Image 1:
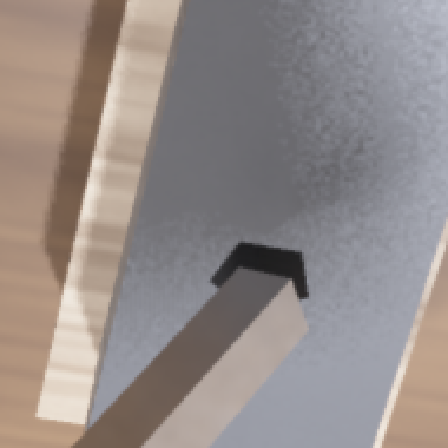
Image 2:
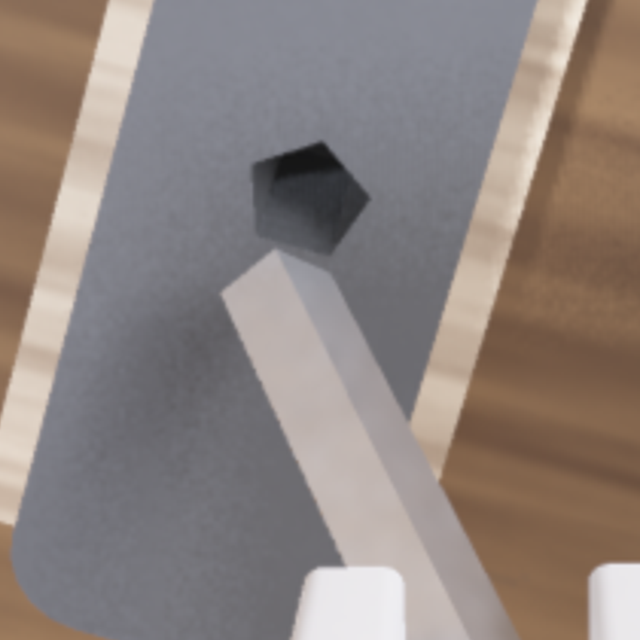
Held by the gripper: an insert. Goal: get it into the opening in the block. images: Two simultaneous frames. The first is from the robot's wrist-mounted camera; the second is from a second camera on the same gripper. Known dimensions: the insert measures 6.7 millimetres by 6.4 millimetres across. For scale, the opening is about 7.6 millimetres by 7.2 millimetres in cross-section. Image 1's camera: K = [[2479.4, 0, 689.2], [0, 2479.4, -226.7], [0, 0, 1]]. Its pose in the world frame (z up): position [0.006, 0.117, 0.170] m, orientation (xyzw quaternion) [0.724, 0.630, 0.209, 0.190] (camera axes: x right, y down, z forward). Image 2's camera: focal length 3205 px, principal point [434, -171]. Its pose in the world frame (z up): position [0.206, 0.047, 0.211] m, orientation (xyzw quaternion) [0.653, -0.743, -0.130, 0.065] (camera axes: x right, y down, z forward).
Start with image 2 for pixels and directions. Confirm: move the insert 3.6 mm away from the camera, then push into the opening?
No. That move goes the wrong way. Swing the insert's tail end 25° left and 5° toward the camera, pivoting on its tip. Twist it 16° clockwise, as seen from its tail end. Shift the insert 3.6 mm toward the camera. Then push it straight in.
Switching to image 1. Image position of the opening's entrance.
[262, 277]
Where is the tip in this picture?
[268, 304]
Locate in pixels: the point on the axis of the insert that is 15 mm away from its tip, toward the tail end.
[163, 422]
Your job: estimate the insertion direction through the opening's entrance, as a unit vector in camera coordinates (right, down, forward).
[-0.06, -0.54, 0.84]
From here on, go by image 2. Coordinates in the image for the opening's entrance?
[306, 199]
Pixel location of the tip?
[274, 294]
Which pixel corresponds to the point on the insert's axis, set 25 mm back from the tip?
[403, 560]
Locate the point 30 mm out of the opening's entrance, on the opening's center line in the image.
[241, 424]
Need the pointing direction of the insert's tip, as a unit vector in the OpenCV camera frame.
[-0.31, -0.44, 0.84]
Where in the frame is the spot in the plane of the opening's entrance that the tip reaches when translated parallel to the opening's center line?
[286, 251]
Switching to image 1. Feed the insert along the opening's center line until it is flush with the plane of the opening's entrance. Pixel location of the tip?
[275, 242]
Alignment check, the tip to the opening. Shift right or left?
left
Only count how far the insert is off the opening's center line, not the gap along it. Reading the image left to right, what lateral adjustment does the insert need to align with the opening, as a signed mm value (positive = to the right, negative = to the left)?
-0.7 mm
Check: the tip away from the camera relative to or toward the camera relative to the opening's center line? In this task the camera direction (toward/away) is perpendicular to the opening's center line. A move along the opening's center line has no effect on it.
toward
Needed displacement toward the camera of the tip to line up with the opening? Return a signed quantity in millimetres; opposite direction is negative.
-3.6
